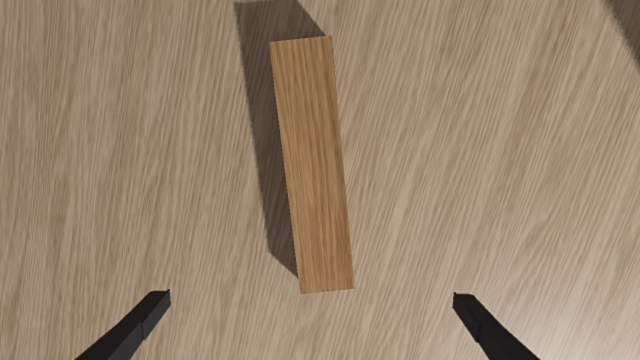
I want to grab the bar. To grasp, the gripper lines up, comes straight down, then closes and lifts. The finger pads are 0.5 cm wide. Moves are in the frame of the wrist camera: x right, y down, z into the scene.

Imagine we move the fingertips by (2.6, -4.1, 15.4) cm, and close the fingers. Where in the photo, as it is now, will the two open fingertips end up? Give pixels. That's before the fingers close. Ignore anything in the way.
(294, 171) and (410, 173)

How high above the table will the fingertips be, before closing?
1.0 cm

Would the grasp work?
No.
